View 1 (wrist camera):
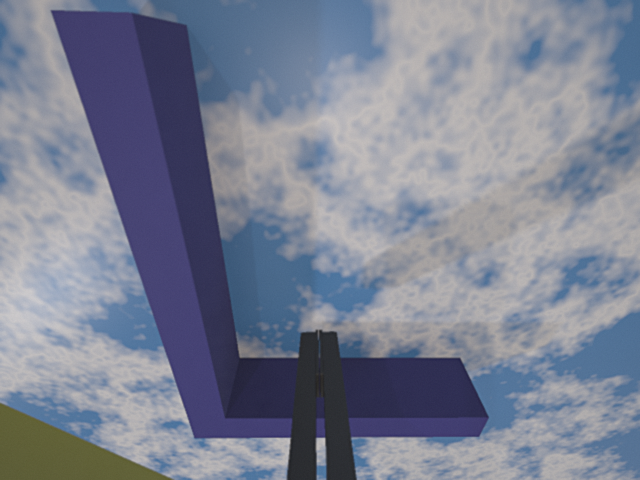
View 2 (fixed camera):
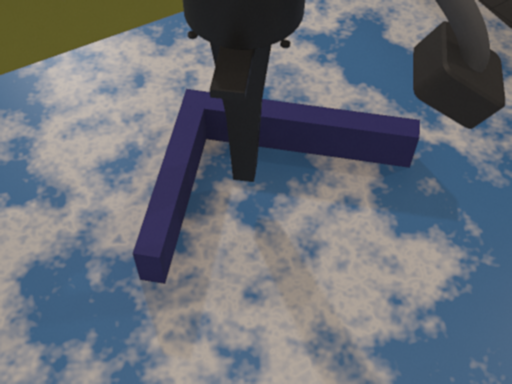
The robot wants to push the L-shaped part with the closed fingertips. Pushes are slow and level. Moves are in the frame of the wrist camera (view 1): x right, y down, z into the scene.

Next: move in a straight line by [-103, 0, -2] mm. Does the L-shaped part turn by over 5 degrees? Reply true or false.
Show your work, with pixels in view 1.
The push goes from [319, 340] to [64, 342].
In view 1, it goes mostly left.
The center of mass is at [271, 336]. Projected to the push's height, it's at [270, 344].
The push's line passes through the center of mass.
Pushing left, through the center of mass, slides it with almost no turn.
Answer: false
